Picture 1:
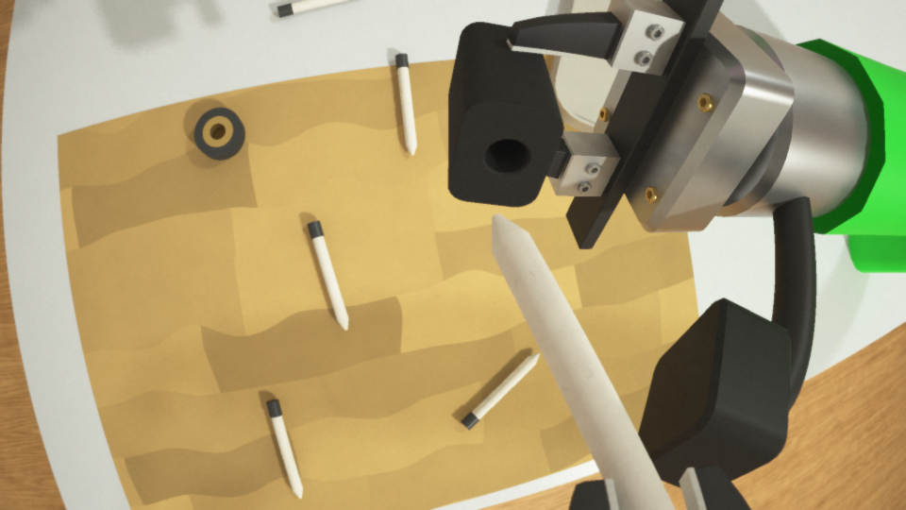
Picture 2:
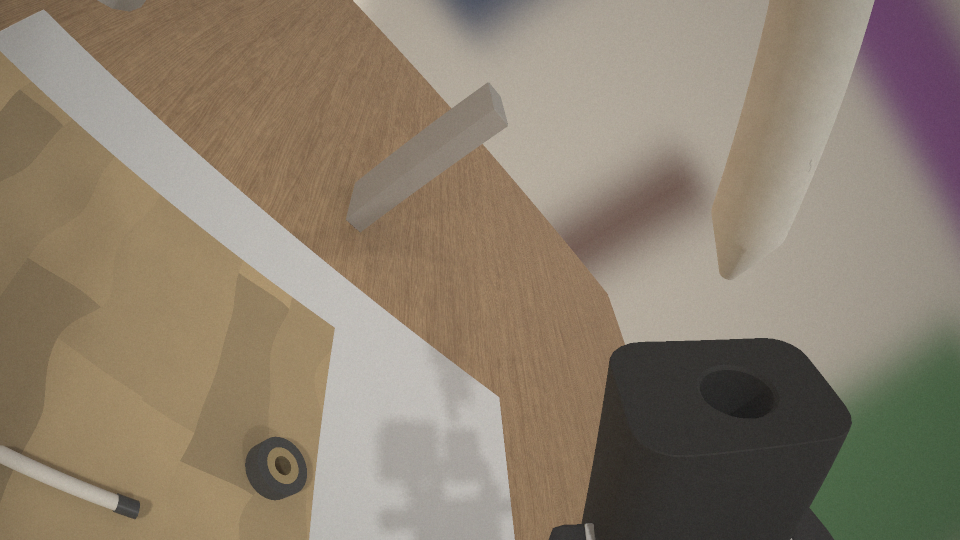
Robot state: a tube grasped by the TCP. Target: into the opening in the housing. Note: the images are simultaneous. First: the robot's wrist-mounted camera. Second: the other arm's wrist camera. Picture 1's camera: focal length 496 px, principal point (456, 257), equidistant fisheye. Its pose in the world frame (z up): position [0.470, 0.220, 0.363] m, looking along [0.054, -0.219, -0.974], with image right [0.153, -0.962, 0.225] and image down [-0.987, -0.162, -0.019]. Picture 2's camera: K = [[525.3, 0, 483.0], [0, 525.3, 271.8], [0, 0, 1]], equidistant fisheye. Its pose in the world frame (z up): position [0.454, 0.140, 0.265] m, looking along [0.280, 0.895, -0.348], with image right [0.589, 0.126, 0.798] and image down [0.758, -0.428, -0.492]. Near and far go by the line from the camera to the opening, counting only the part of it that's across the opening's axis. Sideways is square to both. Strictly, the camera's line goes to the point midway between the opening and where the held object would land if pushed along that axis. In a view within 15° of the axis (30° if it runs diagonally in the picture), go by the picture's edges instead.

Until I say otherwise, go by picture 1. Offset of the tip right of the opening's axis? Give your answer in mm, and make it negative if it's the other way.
-3.5
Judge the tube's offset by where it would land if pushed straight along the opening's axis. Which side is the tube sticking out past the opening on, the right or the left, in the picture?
left
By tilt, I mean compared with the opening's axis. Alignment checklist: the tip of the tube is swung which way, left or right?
left
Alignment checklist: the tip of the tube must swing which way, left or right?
right
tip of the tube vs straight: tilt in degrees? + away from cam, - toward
-6.2°
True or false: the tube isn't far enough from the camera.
False
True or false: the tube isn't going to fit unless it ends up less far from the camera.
True
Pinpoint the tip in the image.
(496, 217)
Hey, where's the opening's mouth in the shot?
(506, 157)
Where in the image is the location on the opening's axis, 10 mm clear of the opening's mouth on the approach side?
(510, 189)
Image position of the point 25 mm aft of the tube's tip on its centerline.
(550, 319)
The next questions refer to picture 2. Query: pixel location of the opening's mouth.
(738, 390)
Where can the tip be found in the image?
(727, 273)
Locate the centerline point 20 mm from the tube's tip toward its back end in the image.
(788, 112)
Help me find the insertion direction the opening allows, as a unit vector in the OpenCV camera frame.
[0.01, 0.90, 0.43]
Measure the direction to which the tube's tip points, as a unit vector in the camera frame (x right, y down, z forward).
[0.01, 0.70, 0.72]
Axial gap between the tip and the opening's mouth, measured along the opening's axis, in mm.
14.4 mm
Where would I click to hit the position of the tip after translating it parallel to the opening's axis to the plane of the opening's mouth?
(702, 379)
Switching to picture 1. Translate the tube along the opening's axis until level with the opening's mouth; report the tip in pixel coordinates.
(492, 169)
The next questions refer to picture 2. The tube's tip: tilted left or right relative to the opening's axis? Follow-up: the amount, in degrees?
10.3 deg left
